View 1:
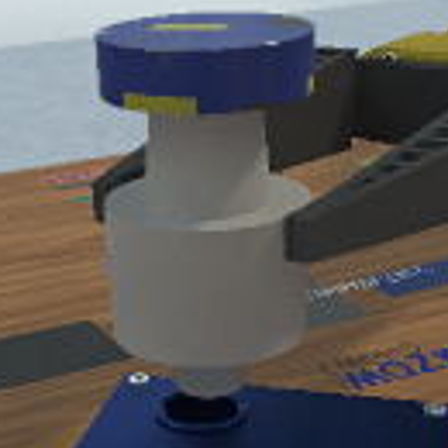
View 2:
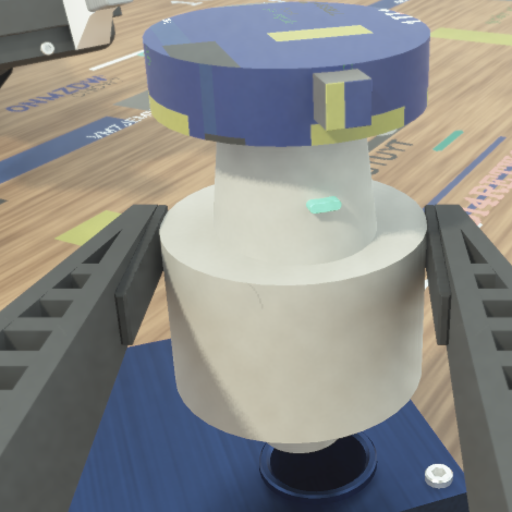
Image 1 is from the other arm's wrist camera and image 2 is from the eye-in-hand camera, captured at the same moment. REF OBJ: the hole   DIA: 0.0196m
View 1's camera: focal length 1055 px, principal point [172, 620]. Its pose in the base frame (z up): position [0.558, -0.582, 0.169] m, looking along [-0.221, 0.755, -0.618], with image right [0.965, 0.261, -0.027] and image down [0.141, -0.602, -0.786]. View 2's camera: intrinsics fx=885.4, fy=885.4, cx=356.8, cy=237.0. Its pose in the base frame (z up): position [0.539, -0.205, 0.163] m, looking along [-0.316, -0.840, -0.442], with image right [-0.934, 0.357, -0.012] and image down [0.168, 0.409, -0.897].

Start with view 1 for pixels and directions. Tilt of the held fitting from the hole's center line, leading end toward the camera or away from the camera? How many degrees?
0°

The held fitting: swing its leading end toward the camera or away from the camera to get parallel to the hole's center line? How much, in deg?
0°

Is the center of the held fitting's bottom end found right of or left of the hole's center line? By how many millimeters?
right, 2 mm

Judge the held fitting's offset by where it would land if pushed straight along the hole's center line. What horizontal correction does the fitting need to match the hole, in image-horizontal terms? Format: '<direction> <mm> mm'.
left 2 mm

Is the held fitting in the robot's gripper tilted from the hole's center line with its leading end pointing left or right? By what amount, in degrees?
right, 1°

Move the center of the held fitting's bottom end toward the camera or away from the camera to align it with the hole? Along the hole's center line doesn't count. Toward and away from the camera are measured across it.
away
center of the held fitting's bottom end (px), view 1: [210, 382]
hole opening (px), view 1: [200, 406]
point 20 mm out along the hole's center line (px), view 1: [200, 333]
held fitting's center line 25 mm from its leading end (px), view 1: [208, 285]
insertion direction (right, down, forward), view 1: [0.03, 0.79, 0.62]
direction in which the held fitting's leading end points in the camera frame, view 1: [0.04, 0.79, 0.61]
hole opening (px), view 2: [318, 455]
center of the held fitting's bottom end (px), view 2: [301, 425]
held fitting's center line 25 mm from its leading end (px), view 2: [297, 318]
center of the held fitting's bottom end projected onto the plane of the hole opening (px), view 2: [303, 455]
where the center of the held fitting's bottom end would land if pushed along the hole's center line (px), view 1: [210, 409]

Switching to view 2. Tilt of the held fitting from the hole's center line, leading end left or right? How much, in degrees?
left, 1°
